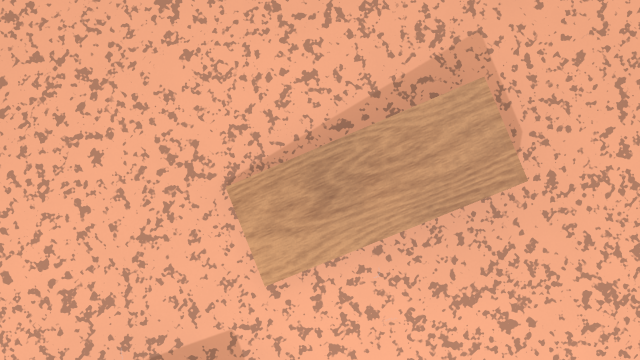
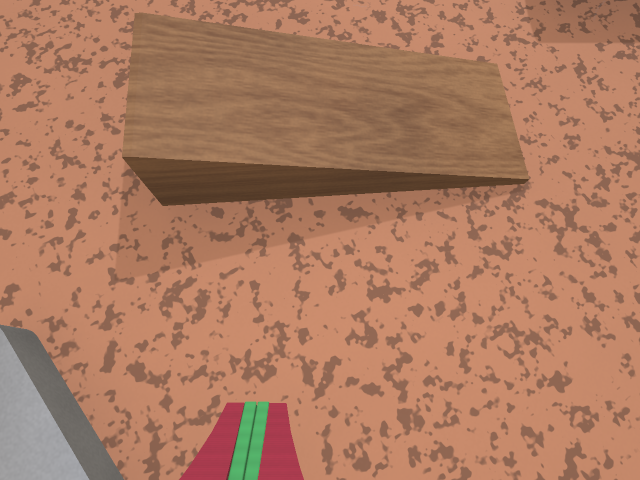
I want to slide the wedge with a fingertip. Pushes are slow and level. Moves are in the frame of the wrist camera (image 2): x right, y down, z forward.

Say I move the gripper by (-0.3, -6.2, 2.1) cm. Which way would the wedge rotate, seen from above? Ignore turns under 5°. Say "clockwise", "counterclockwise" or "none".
clockwise
